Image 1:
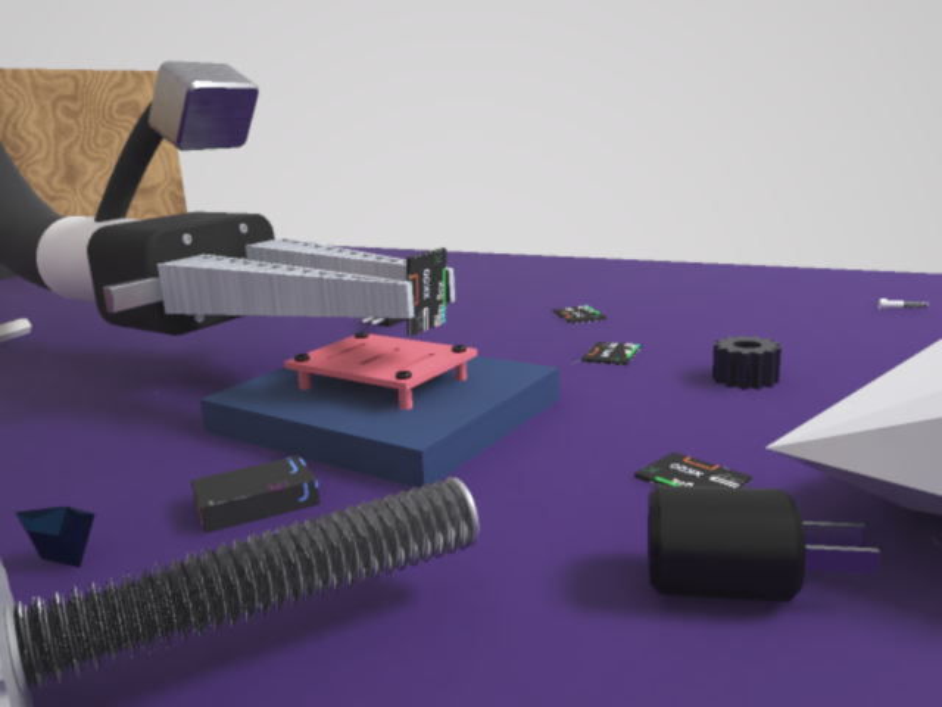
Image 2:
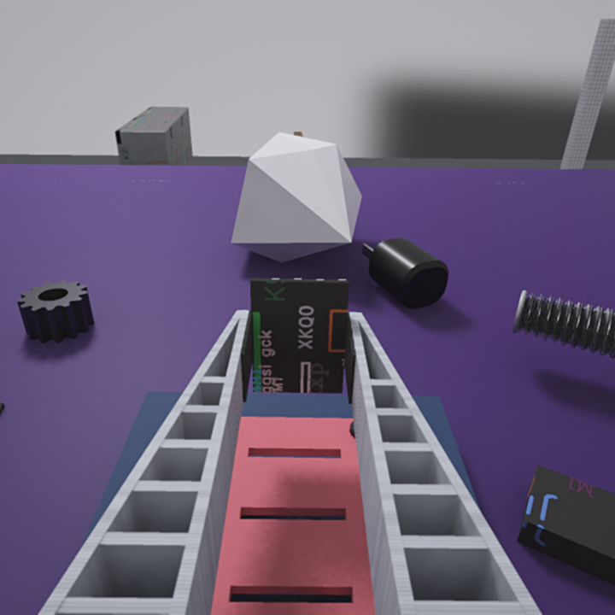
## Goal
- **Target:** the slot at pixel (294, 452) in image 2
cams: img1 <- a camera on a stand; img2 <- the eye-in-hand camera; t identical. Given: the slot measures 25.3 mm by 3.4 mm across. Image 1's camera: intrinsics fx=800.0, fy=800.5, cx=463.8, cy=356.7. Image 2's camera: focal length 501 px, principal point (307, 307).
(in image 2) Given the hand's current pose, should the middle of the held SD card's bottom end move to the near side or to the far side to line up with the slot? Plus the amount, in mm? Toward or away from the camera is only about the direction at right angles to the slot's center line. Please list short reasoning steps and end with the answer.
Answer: Image 2: lower end at (297, 391), slot at (294, 452)
Image 1: lower end at (426, 329), slot at (415, 361)
Let g be the gap along the axis, d the offset away from image 2's camera, and s the offset to the right in image 2
s ≈ 0.6 mm
In image 2 it looks 16.0 mm out along the axis: 0.7 g + 0.72 d = 16.0
In image 1 it looks 13.0 mm out along the axis: 0.96 g - 0.18 d - 0.23 s = 13.0
Solving: g = 15.1 mm, d = 7.5 mm
So: near side, 7.5 mm
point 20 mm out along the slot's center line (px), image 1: (411, 315)
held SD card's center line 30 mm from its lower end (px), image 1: (427, 257)
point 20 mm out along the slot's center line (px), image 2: (295, 395)
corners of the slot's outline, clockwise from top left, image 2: (248, 447), (340, 449), (341, 458), (247, 456)
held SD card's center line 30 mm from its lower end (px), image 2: (299, 287)
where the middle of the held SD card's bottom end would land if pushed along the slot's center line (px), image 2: (297, 433)
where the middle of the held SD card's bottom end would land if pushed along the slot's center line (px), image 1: (429, 364)
